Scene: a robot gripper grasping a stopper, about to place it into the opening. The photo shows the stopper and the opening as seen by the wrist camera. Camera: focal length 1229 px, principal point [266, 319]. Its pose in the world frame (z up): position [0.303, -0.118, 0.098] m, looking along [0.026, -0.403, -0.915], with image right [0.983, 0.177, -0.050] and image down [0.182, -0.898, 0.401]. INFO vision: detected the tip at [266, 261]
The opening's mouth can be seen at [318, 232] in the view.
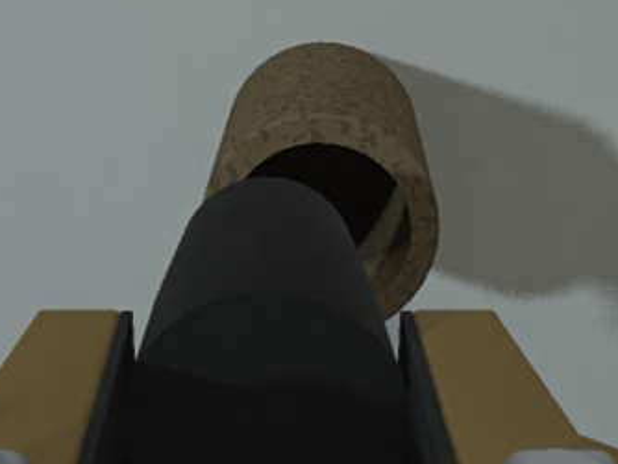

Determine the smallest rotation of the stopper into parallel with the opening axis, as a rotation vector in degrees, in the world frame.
[2, -3, 0]
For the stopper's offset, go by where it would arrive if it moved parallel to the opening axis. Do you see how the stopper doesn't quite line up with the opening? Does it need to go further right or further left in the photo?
It needs to go further right.
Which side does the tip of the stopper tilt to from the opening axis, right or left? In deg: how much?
3° left
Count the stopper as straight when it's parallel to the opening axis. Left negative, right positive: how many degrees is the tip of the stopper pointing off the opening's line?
-3°
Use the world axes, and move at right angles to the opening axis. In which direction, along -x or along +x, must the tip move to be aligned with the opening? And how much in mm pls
5.9 mm +x
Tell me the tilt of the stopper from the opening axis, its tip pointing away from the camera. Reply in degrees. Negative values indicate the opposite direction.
1
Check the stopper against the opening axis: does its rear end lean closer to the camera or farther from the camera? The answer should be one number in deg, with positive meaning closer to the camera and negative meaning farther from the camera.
1
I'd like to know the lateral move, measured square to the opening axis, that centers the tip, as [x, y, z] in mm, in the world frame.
[5.9, -1.9, 0.0]
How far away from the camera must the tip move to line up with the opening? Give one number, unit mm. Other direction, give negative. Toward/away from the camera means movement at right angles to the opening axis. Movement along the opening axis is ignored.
2.5
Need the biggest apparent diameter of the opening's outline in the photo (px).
184
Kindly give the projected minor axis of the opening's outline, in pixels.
173
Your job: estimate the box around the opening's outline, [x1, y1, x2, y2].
[227, 142, 411, 316]
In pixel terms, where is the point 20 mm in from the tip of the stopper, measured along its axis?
[266, 335]
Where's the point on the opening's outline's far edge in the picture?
[311, 315]
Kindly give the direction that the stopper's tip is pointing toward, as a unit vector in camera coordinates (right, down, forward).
[0.00, -0.38, 0.92]
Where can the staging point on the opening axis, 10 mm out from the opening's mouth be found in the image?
[317, 261]
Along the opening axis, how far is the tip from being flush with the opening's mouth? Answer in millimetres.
17.7 mm
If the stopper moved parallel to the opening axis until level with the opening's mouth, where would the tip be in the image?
[273, 208]
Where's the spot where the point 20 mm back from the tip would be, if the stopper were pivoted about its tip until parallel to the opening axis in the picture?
[255, 338]
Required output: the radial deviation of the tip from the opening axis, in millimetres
6.2
